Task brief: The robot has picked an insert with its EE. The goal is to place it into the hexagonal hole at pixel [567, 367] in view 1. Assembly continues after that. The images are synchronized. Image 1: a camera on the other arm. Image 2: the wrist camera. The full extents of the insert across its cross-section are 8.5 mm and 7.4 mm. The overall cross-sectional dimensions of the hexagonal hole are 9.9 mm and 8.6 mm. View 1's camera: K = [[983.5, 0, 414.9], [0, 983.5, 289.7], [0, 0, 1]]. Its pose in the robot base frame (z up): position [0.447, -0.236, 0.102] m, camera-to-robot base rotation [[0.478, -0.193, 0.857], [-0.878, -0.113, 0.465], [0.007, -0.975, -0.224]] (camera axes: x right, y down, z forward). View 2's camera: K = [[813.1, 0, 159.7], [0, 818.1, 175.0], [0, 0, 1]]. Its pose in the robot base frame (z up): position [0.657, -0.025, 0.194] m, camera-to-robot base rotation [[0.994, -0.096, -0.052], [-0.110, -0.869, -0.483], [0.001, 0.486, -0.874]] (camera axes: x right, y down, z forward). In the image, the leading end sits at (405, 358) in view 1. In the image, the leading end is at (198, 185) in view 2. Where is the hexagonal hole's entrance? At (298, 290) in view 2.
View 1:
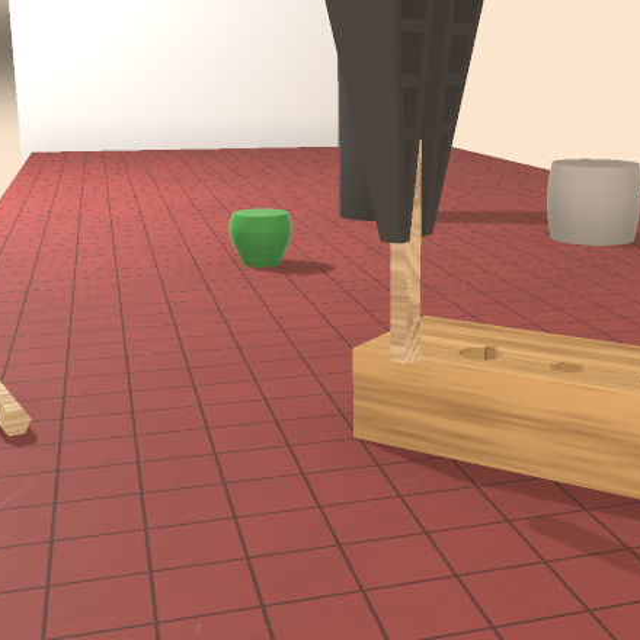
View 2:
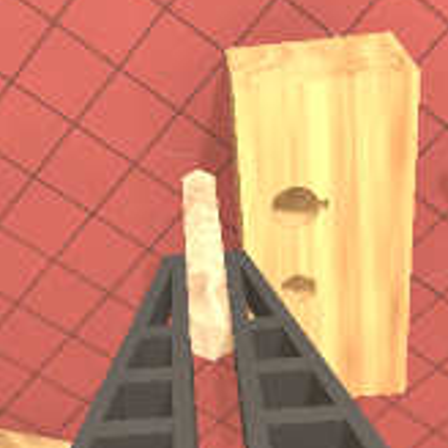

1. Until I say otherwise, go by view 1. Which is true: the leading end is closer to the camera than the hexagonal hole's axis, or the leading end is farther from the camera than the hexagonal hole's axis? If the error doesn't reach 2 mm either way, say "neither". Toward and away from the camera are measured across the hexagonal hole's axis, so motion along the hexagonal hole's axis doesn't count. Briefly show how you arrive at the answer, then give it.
View 1: leading end at (405, 358), hexagonal hole at (567, 367)
View 2: leading end at (198, 185), hexagonal hole at (298, 290)
Let g be the gap along the axis, d the offset away from view 1's camera, and s the offset to the right in view 1
s ≈ -41.5 mm
In view 1 it looks -0.1 mm out along the axis: 0.96 g + 0.29 d + 0.02 s = -0.1
In view 2 it looks -16.7 mm across the axis (right is positive): 0.97 d + 0.25 s = -16.7
Solving: g = 2.7 mm, d = -6.5 mm
Final answer: closer
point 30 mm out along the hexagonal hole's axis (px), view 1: (573, 252)
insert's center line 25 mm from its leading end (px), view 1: (405, 261)
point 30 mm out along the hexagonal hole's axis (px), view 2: (318, 371)
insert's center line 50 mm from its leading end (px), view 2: (210, 323)
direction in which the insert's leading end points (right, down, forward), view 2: [0.00, -0.49, 0.87]
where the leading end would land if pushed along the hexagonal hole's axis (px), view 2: (198, 179)
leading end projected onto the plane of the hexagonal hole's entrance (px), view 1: (404, 369)

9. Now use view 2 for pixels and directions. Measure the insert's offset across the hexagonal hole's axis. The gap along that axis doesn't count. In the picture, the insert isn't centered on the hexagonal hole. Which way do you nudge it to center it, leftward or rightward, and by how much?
Rightward, 19.5 mm

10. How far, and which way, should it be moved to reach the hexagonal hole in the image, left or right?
19.5 mm right
